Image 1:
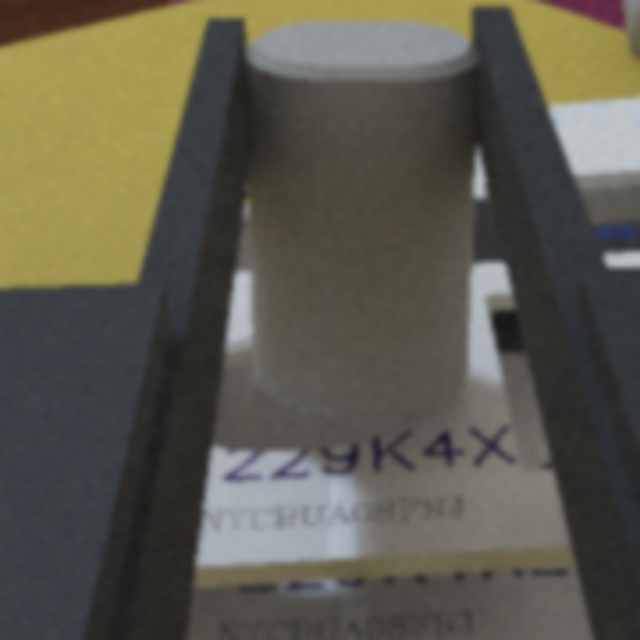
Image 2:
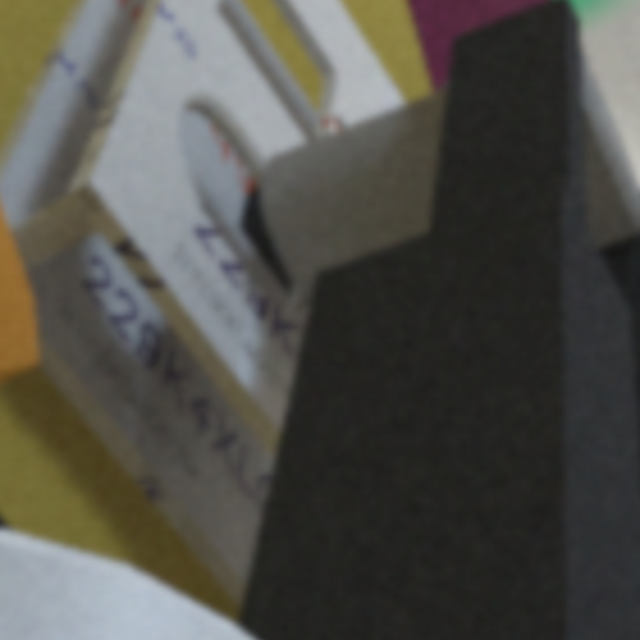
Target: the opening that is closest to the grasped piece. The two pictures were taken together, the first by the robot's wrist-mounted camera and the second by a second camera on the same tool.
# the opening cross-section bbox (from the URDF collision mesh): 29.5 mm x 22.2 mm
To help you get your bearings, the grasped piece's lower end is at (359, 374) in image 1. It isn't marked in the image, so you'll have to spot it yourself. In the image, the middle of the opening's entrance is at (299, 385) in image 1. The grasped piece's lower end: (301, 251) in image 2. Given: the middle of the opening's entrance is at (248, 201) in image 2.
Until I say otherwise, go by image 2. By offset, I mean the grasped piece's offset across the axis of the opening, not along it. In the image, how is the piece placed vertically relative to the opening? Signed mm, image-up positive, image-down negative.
-8.4 mm
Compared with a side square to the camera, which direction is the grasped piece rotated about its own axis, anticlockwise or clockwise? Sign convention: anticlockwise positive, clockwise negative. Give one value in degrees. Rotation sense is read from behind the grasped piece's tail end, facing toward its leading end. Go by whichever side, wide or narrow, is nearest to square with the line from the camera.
30.8
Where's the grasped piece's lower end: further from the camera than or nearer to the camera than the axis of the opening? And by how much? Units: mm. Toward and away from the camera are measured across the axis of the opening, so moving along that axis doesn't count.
0.7 mm further
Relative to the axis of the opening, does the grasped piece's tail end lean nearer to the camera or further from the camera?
Further
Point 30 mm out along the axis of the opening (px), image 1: (272, 167)
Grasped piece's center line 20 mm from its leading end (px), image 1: (361, 223)
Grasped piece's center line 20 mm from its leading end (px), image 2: (447, 195)
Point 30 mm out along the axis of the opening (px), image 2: (456, 101)
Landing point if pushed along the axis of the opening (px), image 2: (277, 262)
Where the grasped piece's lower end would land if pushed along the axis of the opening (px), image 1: (362, 398)
